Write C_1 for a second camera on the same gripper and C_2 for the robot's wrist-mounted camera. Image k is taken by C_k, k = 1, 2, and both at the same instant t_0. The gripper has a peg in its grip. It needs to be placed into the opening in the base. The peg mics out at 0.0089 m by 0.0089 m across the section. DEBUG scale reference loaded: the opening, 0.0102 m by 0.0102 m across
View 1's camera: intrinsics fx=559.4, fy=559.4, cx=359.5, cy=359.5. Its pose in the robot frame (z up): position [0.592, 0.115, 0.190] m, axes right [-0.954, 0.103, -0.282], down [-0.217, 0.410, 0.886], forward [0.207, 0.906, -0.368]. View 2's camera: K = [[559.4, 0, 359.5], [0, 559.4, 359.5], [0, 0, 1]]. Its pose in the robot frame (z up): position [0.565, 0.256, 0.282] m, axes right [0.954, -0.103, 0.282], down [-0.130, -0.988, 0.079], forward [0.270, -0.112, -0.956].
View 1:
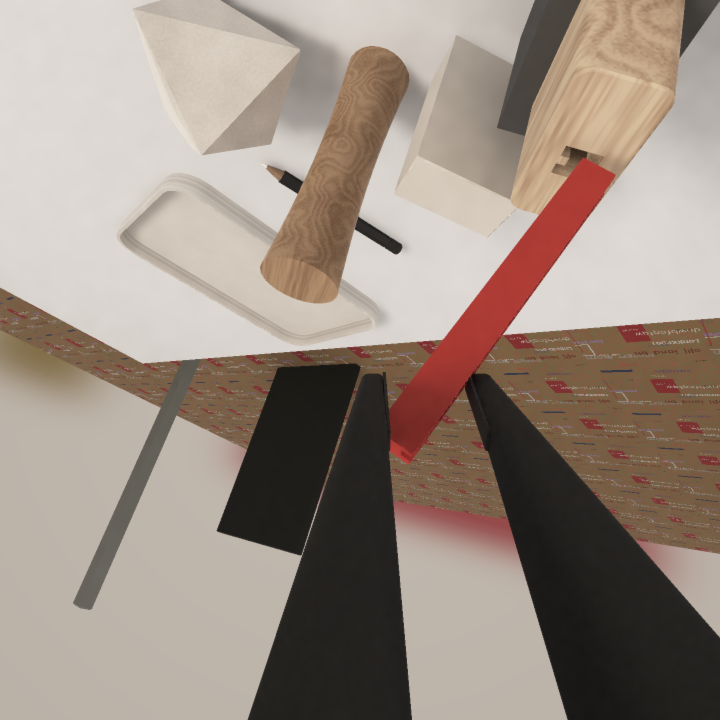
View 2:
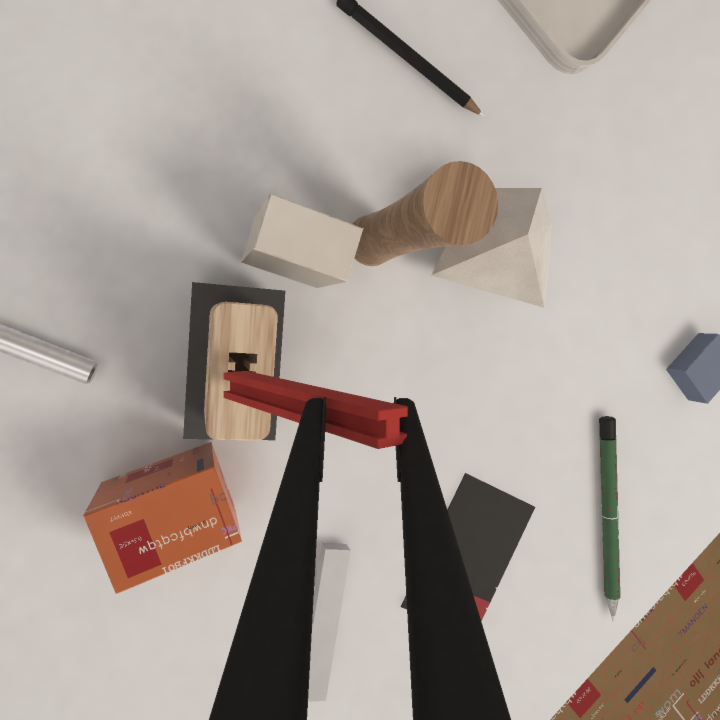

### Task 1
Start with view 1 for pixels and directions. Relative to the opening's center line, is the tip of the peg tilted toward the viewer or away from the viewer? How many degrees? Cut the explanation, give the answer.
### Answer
6° away
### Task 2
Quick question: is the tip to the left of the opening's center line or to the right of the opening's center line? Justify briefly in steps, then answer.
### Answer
Tip at (592, 178), opening at (576, 164)
Gap along the axis ≈ 8.4 mm
Pushed straight in, it lands at (597, 153)
Its miss has a component of 18.1 px to the right
Scale that way ≈ 4.09 px/mm
Offset = 18.1 / 4.09 = 4.4 mm
=> Right
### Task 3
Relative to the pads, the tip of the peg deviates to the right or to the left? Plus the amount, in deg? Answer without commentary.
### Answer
37° right
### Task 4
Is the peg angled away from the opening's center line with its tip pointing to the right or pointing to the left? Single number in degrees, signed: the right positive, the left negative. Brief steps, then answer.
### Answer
Tip at (592, 178)
50 mm back along its center line: (487, 319)
If it were straight, that would be at (563, 354)
The difference has a component of 80.2 px to the left
At about 4.74 px/mm, that's 80.2 / 4.74 = 16.9 mm
Its rear end leans asin(16.9 / 50) = 20° that way, so its tip points to the right
=> 20
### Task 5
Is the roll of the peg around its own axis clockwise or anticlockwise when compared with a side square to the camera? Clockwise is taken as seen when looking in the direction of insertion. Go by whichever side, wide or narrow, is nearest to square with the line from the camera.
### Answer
Anticlockwise
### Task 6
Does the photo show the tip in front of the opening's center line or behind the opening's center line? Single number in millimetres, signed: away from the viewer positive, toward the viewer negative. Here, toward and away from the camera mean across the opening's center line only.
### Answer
-4.4
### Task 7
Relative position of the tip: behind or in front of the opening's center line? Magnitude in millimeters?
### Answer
4.4 mm in front
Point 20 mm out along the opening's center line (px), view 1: (565, 224)
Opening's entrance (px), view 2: (242, 366)
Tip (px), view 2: (235, 384)
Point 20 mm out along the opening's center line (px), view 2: (247, 372)
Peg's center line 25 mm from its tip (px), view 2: (268, 393)
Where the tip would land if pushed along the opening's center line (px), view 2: (233, 381)
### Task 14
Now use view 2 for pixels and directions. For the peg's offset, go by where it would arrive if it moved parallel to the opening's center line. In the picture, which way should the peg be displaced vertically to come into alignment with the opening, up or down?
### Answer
Up
